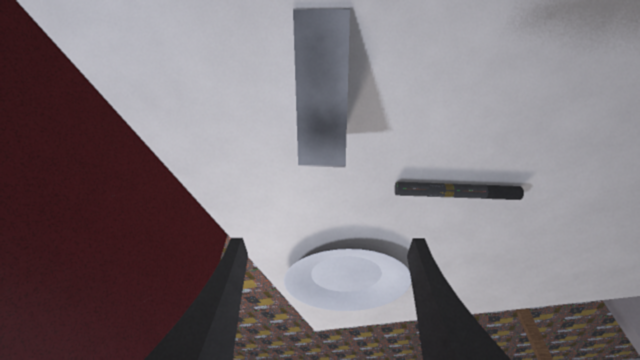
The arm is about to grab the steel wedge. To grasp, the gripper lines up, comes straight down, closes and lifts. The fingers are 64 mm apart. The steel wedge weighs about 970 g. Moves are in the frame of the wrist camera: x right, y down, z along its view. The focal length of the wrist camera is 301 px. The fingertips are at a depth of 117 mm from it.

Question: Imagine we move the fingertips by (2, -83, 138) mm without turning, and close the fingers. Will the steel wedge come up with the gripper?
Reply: Yes

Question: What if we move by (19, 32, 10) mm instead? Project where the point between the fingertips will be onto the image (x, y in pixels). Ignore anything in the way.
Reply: (370, 315)

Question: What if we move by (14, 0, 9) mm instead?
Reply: (361, 241)

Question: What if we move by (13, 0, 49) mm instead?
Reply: (347, 226)

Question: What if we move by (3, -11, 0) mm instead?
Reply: (334, 217)
